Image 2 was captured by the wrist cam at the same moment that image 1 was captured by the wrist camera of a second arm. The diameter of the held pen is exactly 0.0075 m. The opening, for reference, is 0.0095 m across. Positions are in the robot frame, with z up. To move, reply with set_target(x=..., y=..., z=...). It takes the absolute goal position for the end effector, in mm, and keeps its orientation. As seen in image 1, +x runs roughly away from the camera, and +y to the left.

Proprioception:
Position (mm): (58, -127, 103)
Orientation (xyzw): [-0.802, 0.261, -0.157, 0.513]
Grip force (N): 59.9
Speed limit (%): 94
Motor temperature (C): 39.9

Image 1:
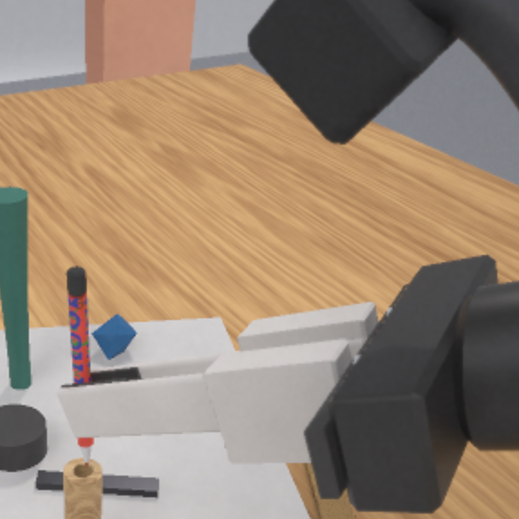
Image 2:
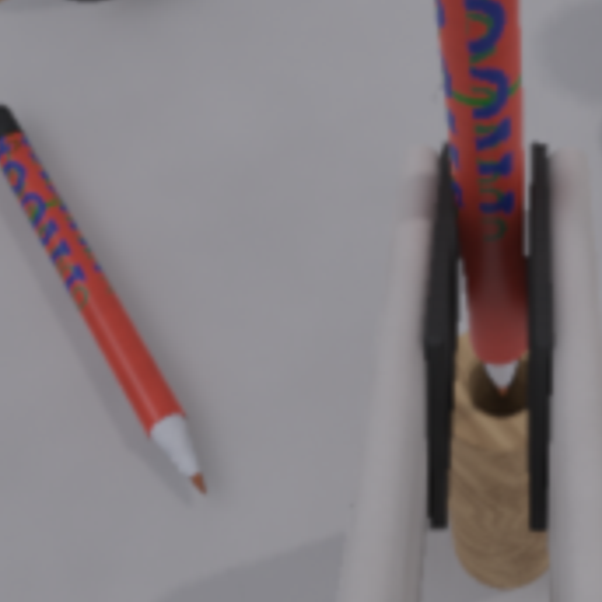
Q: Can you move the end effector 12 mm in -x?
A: set_target(x=46, y=-127, z=103)
